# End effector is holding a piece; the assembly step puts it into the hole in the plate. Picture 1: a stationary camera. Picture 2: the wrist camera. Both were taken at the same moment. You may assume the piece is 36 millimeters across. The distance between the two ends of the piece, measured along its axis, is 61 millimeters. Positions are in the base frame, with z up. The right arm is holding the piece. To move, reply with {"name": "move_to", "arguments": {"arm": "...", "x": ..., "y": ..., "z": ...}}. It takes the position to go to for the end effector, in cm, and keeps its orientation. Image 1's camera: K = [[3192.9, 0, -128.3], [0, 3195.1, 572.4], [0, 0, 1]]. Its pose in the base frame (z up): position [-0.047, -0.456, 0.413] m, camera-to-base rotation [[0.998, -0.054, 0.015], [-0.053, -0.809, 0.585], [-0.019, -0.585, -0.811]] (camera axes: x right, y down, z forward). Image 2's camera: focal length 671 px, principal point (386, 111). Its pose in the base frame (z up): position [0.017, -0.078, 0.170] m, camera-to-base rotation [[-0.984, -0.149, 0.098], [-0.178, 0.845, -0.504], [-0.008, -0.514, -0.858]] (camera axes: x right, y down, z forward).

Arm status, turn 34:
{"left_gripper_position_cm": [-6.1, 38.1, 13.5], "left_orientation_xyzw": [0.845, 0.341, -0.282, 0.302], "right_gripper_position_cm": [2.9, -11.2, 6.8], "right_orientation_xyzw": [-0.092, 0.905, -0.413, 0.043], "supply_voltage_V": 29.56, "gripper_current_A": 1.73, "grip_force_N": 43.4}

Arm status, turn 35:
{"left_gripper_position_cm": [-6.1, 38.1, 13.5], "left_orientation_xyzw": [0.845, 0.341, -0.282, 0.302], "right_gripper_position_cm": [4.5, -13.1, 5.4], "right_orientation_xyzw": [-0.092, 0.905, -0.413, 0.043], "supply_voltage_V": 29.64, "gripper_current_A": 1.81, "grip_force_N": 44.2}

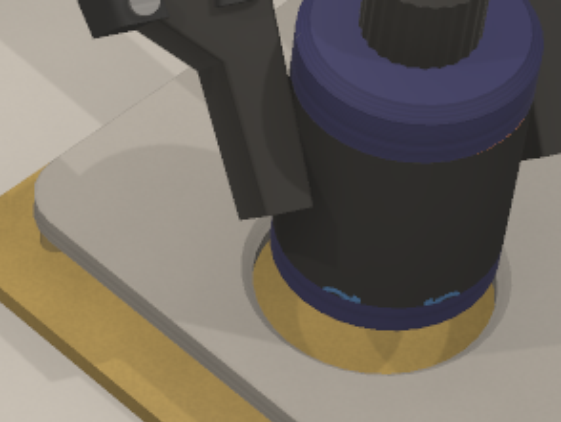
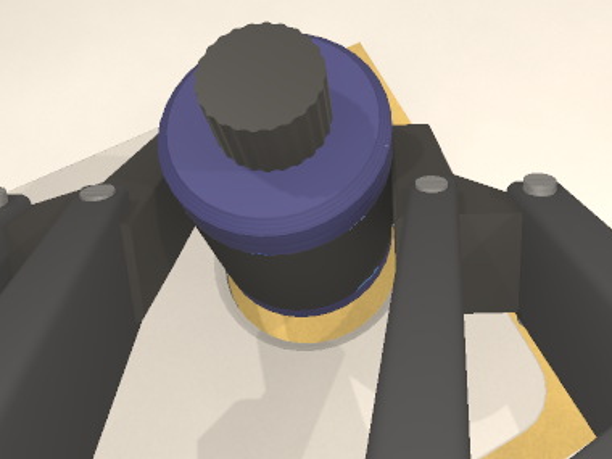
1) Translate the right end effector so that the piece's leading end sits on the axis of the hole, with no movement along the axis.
{"name": "move_to", "arguments": {"arm": "right", "x": 4.5, "y": -13.0, "z": 5.4}}
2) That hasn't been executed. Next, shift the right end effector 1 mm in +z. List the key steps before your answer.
Now at [4.5, -13.1, 5.4]
Move by [0.0, 0.0, 0.1]
x: 4.5 + 0.0 = 4.5
y: -13.1 + 0.0 = -13.1
z: 5.4 + 0.1 = 5.5
So: {"name": "move_to", "arguments": {"arm": "right", "x": 4.5, "y": -13.1, "z": 5.5}}
